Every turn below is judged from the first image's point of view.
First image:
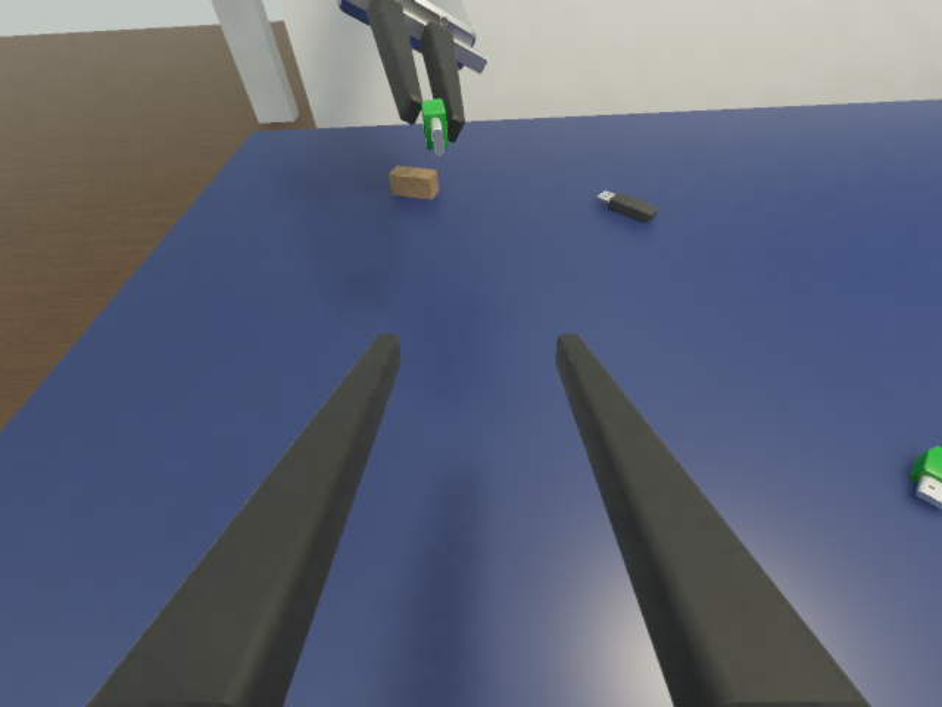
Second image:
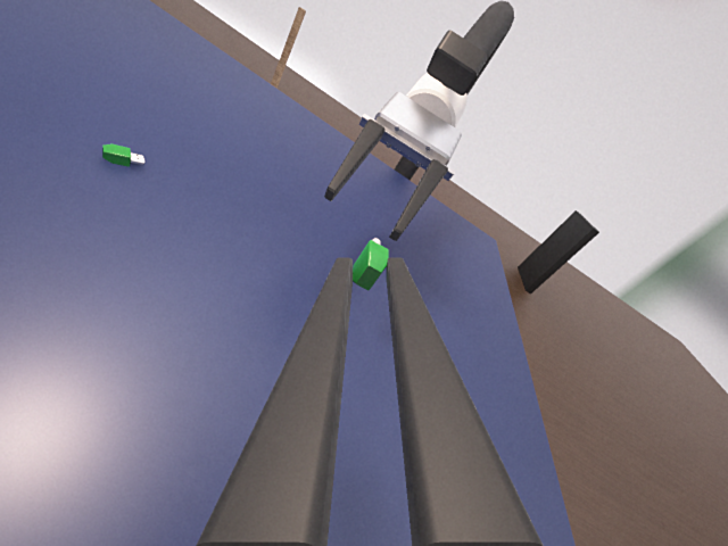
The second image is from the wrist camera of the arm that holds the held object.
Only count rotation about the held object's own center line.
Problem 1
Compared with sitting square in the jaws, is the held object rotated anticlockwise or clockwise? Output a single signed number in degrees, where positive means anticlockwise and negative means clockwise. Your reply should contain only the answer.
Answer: 31
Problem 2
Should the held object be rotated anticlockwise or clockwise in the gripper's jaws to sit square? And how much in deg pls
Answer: Clockwise, 31°
